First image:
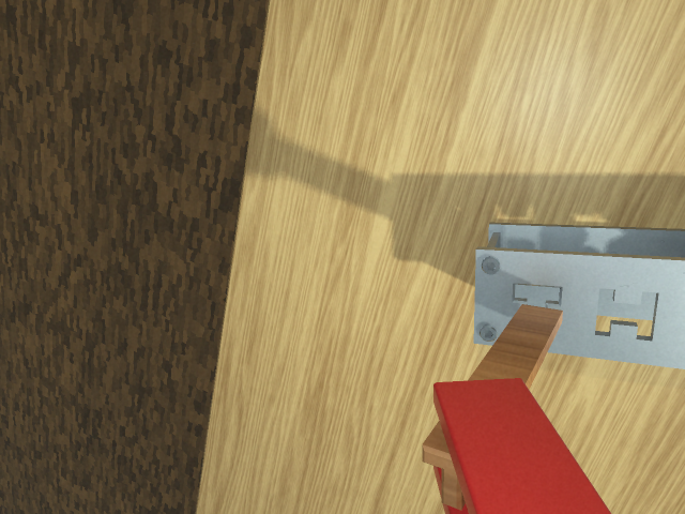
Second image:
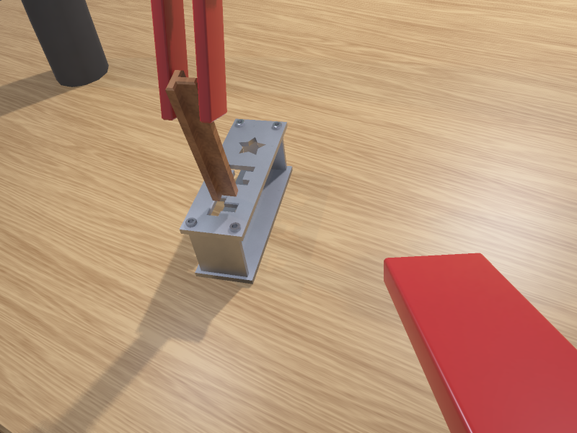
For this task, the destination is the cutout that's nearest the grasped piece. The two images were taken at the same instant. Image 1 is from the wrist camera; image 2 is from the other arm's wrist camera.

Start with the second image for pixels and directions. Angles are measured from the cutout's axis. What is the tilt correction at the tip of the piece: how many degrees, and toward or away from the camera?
9° toward the camera
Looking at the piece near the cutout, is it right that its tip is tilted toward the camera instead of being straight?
No
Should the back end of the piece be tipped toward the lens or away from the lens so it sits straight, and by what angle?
Away from the lens, 9°
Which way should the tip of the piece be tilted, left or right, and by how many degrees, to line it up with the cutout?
Left, 5 degrees
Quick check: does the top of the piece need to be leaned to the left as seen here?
No.
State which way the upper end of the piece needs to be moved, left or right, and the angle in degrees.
Right, 5 degrees
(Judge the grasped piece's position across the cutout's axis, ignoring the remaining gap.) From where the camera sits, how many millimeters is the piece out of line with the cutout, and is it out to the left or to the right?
3 mm, to the right
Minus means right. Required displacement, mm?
3 mm
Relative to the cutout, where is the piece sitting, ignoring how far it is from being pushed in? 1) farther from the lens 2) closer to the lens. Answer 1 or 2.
1
